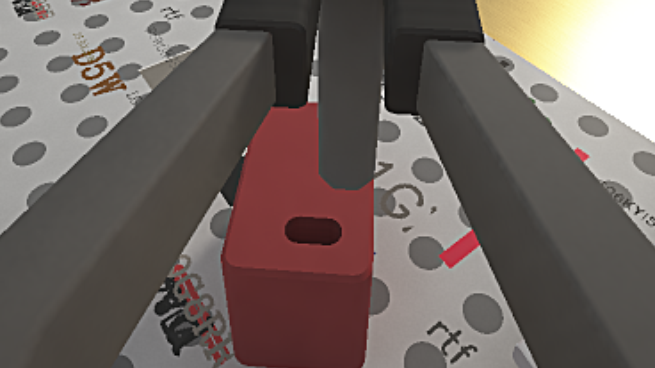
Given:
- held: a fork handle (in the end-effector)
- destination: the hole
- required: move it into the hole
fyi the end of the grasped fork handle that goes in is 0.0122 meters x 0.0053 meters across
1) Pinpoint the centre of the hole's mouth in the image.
[313, 230]

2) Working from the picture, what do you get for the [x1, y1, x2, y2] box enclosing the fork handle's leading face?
[329, 176, 362, 190]

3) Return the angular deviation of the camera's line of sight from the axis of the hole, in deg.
35 degrees

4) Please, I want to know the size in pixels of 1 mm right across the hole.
4.1

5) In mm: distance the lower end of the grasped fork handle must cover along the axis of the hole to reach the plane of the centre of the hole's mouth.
21.5 mm

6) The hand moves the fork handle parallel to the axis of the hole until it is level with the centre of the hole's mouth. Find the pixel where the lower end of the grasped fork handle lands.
[343, 243]

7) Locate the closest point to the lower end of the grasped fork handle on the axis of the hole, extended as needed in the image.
[312, 170]

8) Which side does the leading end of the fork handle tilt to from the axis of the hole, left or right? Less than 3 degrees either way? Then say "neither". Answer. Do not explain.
neither

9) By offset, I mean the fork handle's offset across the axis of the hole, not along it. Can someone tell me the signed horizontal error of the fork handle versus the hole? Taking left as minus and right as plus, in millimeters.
+7.4 mm

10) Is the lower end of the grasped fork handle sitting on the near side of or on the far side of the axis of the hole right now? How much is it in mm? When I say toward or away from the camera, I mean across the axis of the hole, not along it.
Near side, 3.3 mm

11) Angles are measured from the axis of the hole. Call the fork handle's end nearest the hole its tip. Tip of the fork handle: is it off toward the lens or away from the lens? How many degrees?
Away from the lens, 3°

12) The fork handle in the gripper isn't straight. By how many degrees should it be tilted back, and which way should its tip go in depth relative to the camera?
3°, tip toward the camera

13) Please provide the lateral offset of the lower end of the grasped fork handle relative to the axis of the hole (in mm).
8.1 mm
